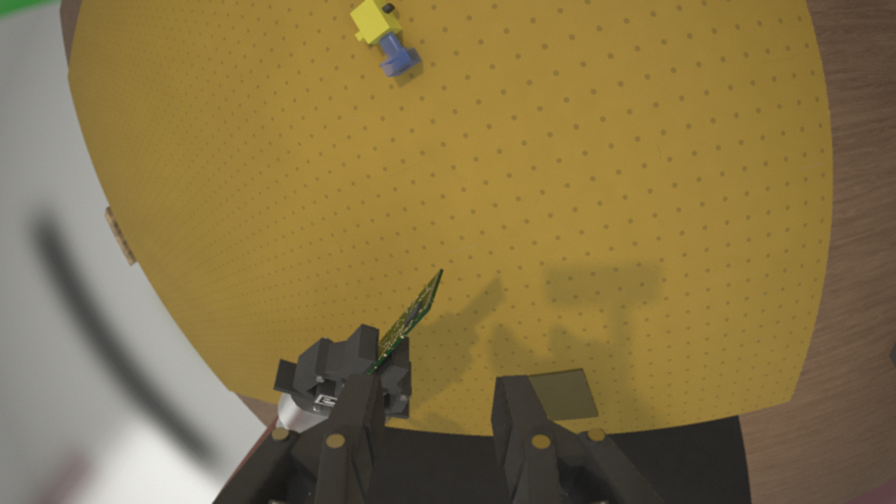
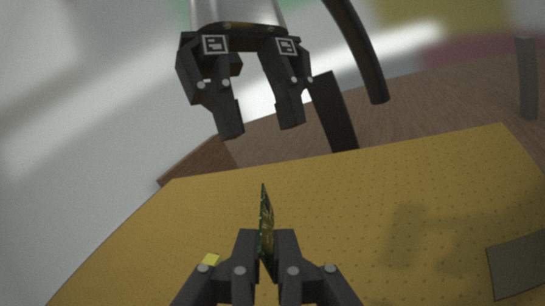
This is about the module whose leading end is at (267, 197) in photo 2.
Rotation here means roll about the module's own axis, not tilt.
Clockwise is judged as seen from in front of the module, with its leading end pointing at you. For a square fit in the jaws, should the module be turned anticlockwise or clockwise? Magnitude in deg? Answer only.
anticlockwise, 17.4°
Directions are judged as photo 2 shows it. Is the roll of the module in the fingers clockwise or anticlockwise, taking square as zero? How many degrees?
anticlockwise, 17.4°
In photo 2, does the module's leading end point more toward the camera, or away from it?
away
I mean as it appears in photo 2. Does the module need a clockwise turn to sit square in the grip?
yes
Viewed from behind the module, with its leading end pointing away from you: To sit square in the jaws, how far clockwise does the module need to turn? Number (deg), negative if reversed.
17.4
